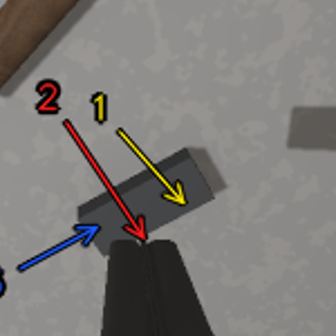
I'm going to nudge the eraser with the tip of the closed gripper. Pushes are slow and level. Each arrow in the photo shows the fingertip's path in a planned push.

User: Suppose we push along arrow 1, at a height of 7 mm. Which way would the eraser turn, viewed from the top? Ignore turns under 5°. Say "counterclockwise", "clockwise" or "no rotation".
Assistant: clockwise
